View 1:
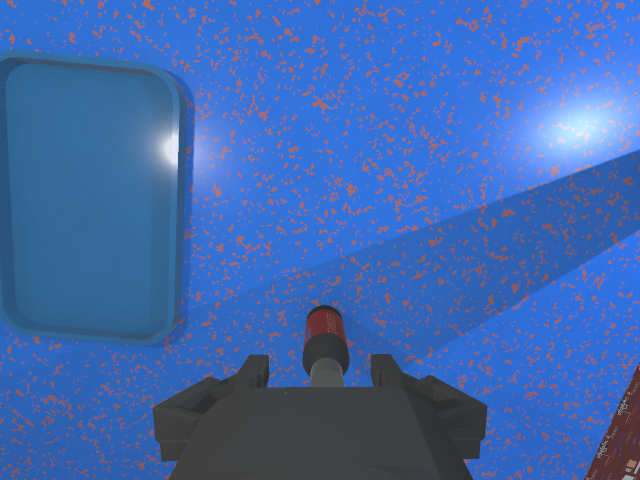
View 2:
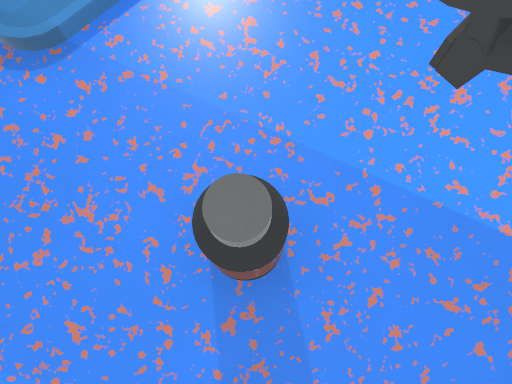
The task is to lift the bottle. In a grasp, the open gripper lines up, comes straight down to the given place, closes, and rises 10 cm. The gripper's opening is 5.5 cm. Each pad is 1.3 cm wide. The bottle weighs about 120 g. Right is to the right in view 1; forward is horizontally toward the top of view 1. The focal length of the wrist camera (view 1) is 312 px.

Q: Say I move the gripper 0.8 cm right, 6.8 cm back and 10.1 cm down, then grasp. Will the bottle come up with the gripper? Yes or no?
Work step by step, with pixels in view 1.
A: Open fingertips: [298, 374] and [359, 374]
Their height above the table: 10.6 cm
Way in: clear.
The fingers overlap it by 2.1 cm from their tips.
Width at the pads: 2.7 cm
Once gripped, the pads press on it head-on.
Weight: about 120 g
Center of mass: [325, 344], 0.3 cm horizontally from the middle of where it's gripped
The pads can hold that.
Answer: Yes

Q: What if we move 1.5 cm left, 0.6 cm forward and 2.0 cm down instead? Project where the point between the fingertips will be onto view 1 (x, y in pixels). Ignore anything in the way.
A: [294, 338]

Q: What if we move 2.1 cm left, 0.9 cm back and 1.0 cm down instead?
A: [282, 370]

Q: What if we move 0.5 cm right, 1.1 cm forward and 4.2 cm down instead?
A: [327, 315]

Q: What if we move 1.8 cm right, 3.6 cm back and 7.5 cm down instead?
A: [341, 356]

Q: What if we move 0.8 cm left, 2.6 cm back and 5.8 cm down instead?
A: [309, 355]

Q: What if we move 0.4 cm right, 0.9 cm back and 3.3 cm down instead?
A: [325, 350]

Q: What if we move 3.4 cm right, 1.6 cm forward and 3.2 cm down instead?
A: [373, 314]

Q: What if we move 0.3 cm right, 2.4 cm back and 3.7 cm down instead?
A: [324, 369]
